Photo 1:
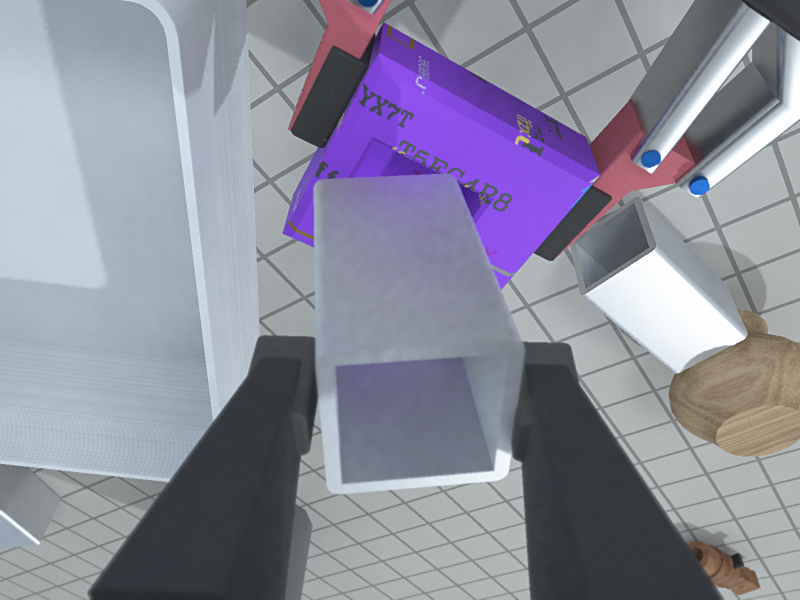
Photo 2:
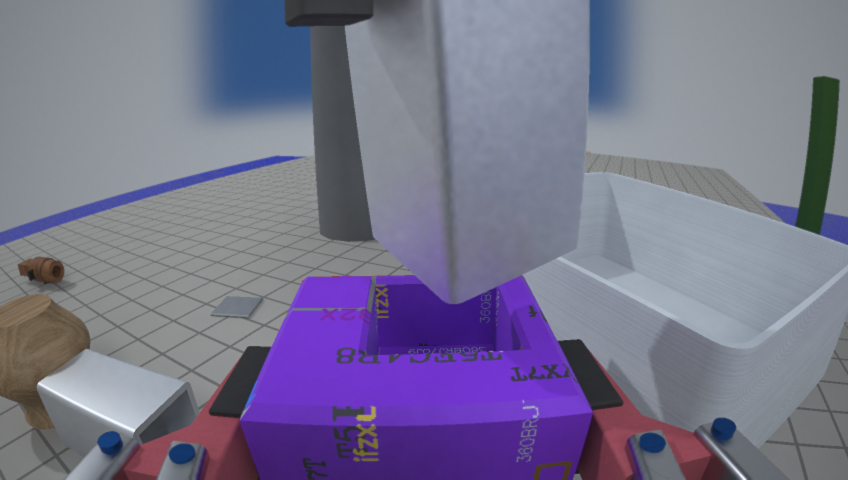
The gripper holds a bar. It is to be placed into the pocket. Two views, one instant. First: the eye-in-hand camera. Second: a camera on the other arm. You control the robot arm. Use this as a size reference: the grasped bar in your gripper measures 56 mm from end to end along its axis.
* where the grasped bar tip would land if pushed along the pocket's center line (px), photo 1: [390, 194]
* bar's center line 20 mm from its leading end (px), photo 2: [468, 139]
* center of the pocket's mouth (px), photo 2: [440, 309]
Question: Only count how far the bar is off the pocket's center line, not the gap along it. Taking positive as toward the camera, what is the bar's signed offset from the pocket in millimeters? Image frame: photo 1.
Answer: +7 mm
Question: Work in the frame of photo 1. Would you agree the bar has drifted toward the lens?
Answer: Yes
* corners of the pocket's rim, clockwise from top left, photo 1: [374, 142], [487, 200], [423, 285], [318, 238]
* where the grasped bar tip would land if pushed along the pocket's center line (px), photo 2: [469, 321]
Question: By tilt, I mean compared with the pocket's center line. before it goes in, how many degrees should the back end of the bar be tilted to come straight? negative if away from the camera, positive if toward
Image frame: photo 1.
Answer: -6°
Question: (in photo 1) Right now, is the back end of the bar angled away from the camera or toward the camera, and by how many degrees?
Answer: Toward the camera, 6 degrees
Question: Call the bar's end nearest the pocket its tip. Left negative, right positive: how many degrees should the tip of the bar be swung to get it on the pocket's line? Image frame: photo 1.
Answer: 8°
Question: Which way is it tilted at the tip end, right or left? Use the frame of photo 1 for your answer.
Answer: left
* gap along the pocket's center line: 18 mm
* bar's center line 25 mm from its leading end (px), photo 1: [398, 305]
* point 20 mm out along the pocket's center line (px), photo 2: [440, 222]
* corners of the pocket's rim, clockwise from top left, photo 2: [374, 280], [497, 277], [524, 346], [364, 351]
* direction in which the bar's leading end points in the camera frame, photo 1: [-0.11, -0.57, 0.81]
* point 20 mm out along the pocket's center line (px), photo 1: [398, 270]
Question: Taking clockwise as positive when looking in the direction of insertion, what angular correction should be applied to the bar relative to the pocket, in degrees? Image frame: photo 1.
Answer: 29°
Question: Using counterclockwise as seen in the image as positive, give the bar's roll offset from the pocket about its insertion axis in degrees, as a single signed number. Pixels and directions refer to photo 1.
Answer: 29
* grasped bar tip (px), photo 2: [472, 239]
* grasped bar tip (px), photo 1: [386, 239]
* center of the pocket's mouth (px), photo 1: [400, 219]
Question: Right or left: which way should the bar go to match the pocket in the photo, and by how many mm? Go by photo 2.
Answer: Left, 6 mm
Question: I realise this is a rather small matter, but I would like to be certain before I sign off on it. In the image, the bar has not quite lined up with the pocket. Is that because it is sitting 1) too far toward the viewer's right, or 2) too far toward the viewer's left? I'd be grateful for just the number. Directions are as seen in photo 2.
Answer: 1
